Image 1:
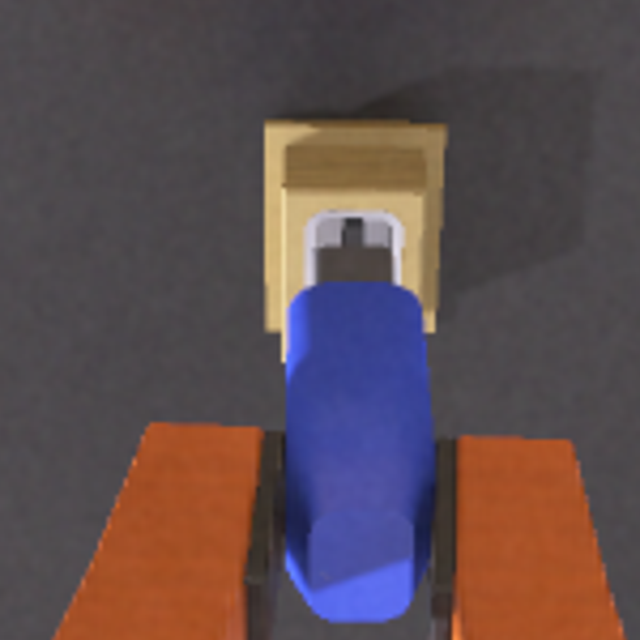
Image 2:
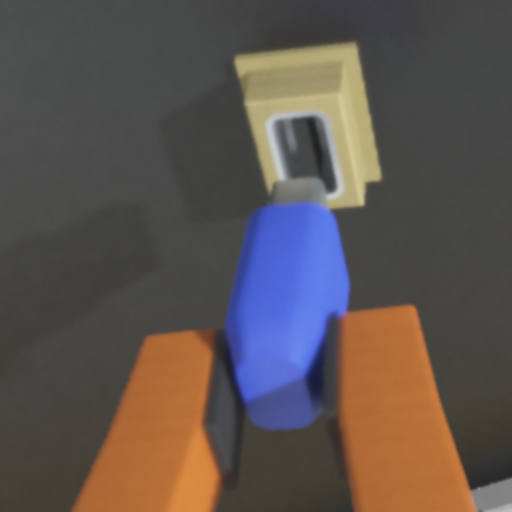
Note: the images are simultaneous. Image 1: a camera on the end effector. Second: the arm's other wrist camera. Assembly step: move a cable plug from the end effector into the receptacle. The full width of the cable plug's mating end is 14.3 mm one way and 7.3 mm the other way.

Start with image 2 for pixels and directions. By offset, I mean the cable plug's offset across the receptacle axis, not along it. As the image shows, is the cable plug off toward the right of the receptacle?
Yes
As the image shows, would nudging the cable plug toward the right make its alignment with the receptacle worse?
Yes
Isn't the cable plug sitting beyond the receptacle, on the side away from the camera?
Yes
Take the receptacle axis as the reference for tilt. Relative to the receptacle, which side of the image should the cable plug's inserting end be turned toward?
Left
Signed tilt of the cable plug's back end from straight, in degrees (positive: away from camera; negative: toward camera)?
-2°
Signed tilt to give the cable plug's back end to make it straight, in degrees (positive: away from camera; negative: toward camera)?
+2°
